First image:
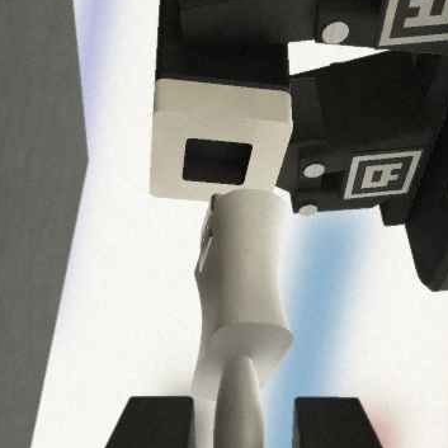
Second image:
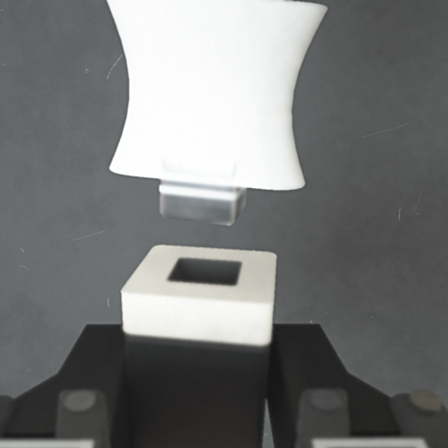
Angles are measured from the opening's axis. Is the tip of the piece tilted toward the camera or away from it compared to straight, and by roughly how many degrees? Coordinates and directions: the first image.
Away from the camera, 2°
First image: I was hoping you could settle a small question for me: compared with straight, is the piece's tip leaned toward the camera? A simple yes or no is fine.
No
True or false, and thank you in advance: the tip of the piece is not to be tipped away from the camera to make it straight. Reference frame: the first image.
True
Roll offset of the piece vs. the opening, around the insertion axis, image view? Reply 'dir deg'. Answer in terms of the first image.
cw 5
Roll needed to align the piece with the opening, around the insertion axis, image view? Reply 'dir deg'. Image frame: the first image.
ccw 5
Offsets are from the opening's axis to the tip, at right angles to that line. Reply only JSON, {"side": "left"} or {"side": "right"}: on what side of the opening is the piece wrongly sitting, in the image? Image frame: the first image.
{"side": "right"}
